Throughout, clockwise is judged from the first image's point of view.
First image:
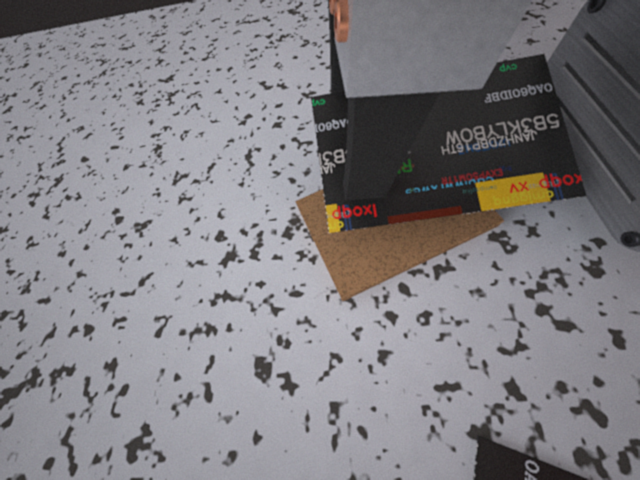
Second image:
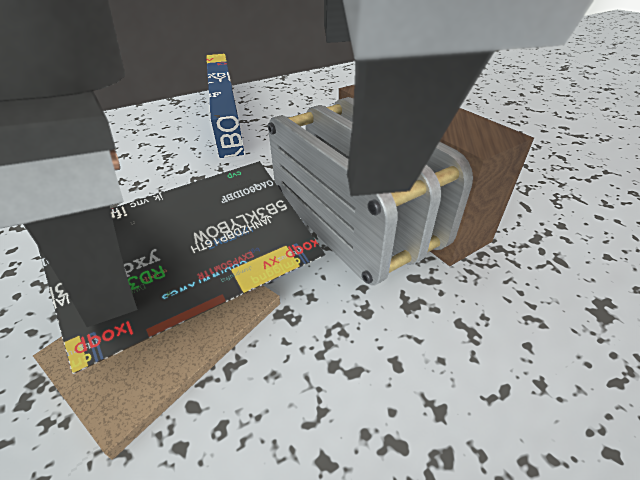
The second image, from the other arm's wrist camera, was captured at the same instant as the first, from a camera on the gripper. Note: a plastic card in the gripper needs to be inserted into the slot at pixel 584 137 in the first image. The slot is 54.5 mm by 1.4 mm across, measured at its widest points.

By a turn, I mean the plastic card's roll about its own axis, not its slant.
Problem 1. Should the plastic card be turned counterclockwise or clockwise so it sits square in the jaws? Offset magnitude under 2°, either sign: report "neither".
counterclockwise

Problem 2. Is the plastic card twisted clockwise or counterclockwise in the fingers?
clockwise
